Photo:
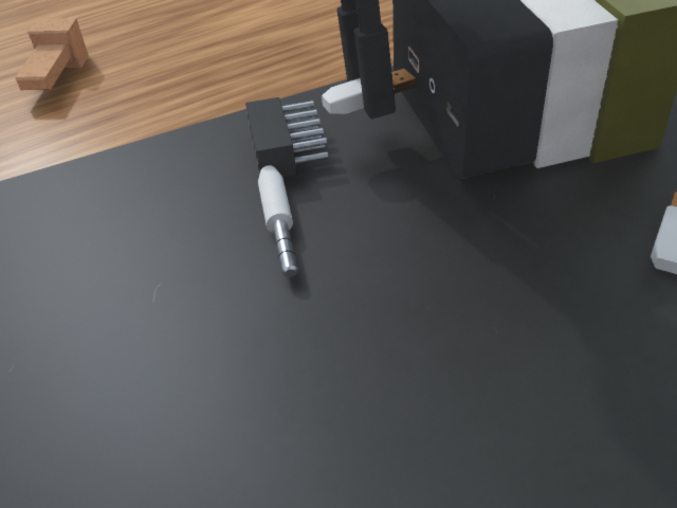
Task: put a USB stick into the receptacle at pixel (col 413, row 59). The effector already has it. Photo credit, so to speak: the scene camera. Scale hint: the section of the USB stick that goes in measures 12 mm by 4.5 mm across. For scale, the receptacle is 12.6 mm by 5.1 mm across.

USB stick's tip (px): [410, 77]
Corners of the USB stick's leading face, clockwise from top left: [404, 68], [416, 78], [416, 86], [404, 76]
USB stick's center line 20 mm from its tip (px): [371, 89]
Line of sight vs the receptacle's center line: 72.6 degrees
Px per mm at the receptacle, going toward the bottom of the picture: 2.2
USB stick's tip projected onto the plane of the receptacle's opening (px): [420, 75]
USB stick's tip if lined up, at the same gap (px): [403, 61]
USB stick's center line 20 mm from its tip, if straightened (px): [369, 86]

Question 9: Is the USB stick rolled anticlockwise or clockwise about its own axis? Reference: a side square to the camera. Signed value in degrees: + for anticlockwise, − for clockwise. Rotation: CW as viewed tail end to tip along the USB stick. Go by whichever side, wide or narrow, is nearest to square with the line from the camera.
-30.6

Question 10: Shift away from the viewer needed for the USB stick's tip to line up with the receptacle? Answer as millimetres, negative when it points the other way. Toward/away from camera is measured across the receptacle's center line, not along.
7

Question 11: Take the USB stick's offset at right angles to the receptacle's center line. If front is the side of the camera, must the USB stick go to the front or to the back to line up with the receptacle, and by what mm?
To the back, 7 mm.

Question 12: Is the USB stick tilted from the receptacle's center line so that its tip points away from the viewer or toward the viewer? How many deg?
6.9 degrees away

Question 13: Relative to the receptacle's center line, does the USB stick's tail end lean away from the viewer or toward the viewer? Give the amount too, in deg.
6.9 degrees toward
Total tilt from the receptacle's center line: 8.8 degrees
